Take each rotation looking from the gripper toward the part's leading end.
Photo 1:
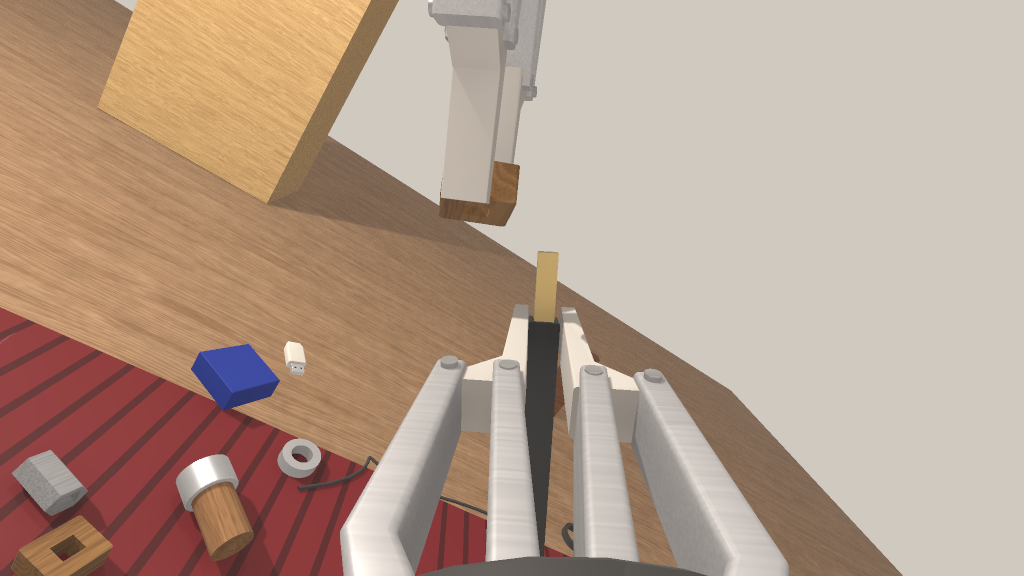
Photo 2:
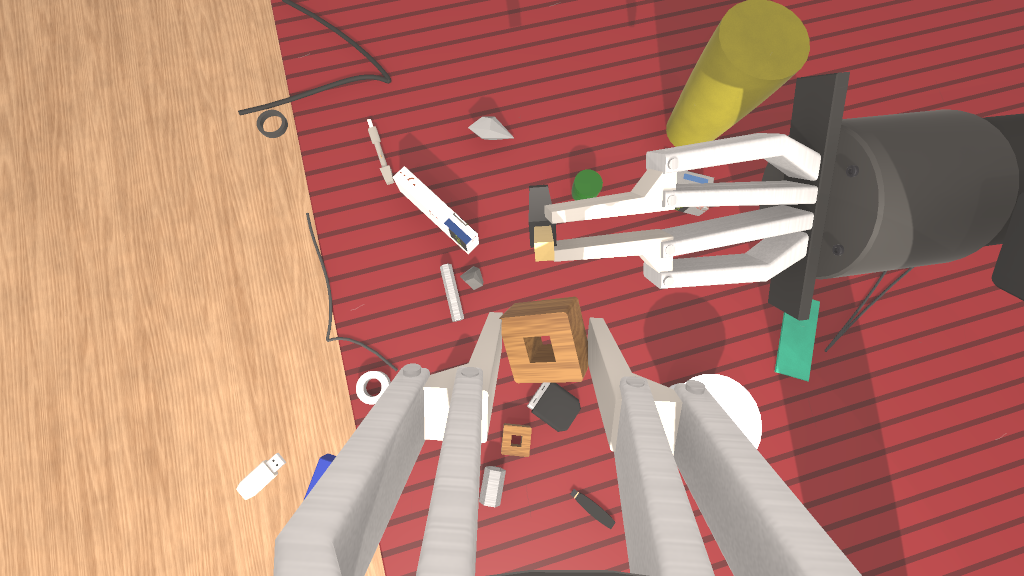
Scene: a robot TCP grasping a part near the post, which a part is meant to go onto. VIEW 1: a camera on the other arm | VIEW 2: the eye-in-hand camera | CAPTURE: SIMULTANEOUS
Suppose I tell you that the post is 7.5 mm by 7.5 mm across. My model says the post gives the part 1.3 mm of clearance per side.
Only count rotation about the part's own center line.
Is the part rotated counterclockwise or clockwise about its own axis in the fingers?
Counterclockwise

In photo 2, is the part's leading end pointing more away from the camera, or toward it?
Away
